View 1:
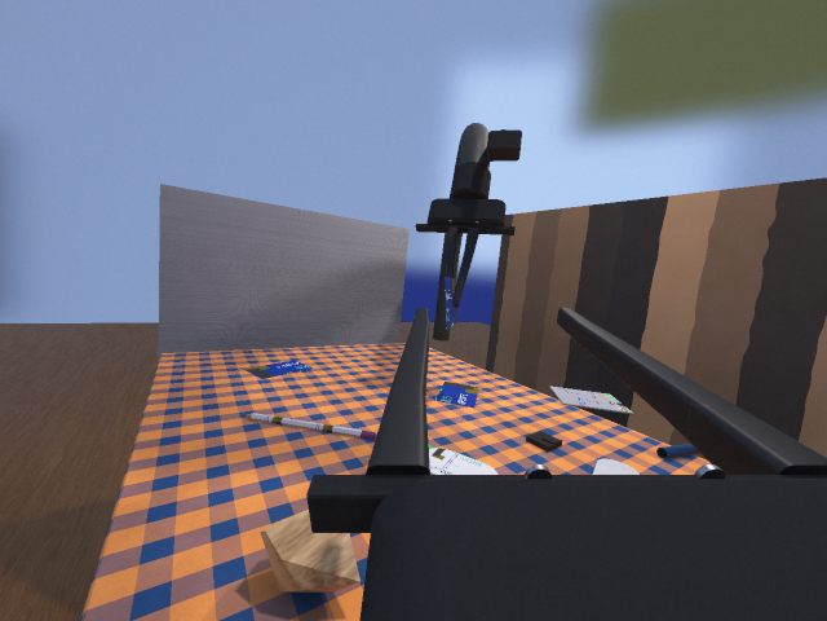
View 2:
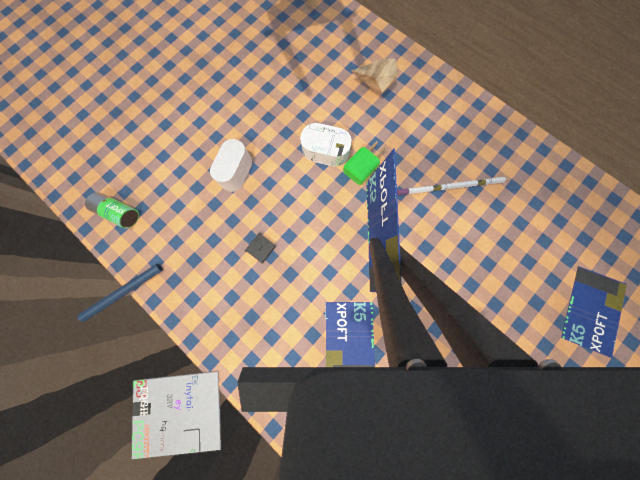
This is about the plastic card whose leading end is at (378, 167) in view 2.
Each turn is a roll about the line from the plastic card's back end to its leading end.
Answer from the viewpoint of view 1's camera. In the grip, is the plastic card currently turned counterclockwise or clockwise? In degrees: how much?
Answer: counterclockwise, 7.1 degrees

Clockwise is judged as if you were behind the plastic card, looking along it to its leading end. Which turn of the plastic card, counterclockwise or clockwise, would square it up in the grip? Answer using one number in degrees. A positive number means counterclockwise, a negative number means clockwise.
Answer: 7.1

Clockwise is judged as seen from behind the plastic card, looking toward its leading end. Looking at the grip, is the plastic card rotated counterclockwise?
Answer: no

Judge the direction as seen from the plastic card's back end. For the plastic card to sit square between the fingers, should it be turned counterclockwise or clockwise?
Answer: counterclockwise
